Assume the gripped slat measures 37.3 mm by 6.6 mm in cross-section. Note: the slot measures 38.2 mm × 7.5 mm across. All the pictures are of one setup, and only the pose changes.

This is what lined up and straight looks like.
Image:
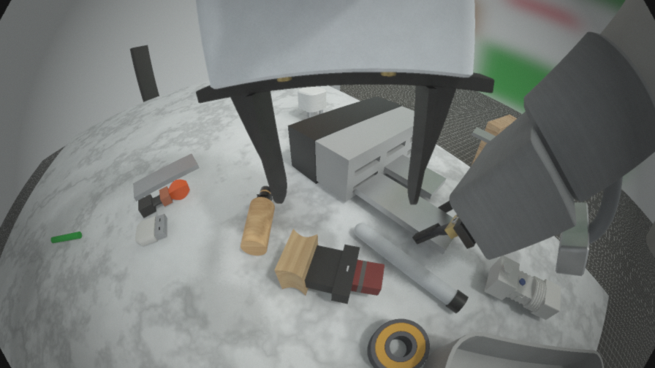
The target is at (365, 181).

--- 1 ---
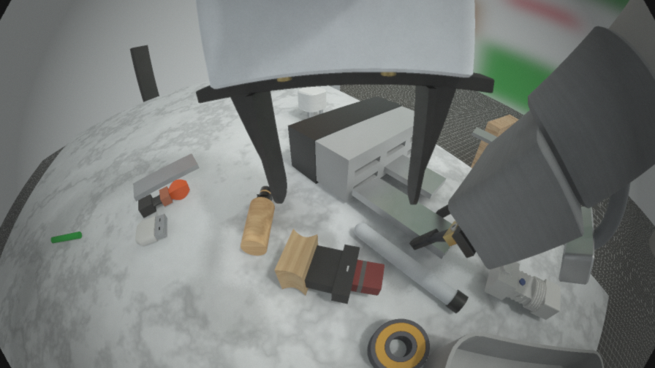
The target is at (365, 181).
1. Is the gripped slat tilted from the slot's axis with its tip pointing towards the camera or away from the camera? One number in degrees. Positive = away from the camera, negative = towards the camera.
3
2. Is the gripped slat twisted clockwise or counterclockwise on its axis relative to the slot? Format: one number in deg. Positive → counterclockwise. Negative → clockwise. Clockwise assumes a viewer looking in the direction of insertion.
-8
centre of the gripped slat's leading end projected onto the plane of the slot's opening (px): (362, 183)

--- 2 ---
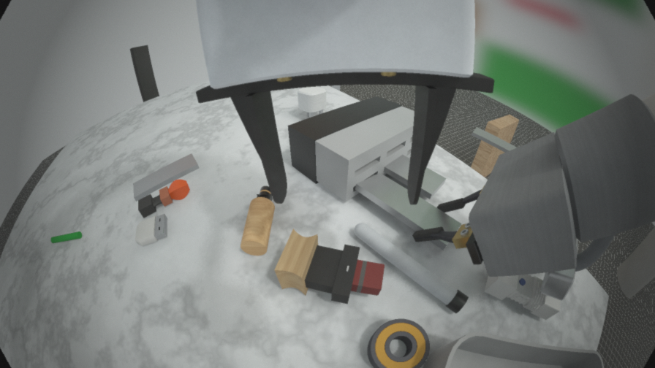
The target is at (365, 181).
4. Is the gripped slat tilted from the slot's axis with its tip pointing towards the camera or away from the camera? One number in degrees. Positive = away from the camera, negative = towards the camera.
1
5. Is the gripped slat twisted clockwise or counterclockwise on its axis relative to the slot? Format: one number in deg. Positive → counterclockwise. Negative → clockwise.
-8
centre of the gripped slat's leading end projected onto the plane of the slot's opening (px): (367, 180)

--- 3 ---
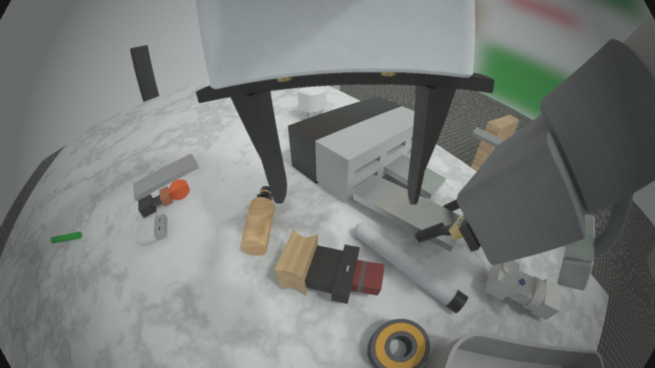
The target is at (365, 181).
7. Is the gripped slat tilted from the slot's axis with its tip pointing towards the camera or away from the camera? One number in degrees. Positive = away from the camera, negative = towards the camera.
0
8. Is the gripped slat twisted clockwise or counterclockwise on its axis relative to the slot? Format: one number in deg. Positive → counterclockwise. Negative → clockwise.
0
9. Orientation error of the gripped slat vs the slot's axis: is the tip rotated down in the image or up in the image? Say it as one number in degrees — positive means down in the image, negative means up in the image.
6
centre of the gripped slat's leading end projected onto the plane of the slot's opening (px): (361, 184)
